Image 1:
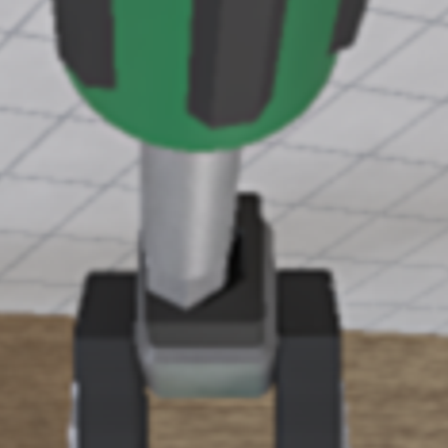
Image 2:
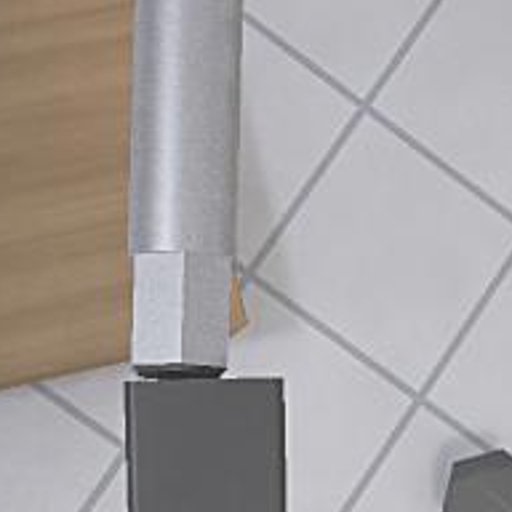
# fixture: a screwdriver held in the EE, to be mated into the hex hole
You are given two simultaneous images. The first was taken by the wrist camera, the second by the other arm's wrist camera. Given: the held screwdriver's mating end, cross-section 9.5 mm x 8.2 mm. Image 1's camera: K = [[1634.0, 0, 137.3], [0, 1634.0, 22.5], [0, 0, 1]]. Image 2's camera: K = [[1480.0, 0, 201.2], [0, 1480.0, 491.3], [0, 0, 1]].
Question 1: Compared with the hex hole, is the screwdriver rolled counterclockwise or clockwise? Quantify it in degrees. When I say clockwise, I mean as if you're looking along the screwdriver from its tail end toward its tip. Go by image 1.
2.9 degrees counterclockwise
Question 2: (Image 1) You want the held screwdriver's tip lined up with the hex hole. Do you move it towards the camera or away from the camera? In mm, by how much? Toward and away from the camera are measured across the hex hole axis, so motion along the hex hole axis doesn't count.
1.3 mm away
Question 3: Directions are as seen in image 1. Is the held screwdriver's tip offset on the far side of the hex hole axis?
No
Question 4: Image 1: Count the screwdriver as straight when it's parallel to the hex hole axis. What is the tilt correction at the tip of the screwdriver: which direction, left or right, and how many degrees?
Right, 3.5°
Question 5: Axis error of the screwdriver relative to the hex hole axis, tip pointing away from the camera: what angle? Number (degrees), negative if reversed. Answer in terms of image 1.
-4.2
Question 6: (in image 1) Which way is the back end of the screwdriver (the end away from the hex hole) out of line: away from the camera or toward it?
Away from the camera
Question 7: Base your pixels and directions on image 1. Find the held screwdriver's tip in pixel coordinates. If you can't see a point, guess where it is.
(183, 268)
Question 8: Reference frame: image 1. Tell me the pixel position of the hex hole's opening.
(203, 256)
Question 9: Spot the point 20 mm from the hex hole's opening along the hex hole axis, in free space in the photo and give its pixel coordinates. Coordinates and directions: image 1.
(198, 201)
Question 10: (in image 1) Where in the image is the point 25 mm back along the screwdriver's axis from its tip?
(188, 180)
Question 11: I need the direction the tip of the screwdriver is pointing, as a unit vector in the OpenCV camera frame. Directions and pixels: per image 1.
[0.00, 0.47, 0.88]
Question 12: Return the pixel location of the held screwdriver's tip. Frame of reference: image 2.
(178, 376)
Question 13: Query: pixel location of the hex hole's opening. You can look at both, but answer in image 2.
(203, 381)
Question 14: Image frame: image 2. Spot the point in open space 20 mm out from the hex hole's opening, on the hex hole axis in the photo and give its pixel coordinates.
(197, 152)
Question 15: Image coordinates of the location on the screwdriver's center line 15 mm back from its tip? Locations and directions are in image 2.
(183, 204)
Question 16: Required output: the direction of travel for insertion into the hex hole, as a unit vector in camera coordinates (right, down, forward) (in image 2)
[0.03, 1.00, 0.04]
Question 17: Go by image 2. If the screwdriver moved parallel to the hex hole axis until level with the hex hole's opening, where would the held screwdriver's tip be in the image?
(178, 381)
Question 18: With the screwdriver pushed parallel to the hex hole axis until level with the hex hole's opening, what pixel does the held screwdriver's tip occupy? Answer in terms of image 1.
(183, 269)
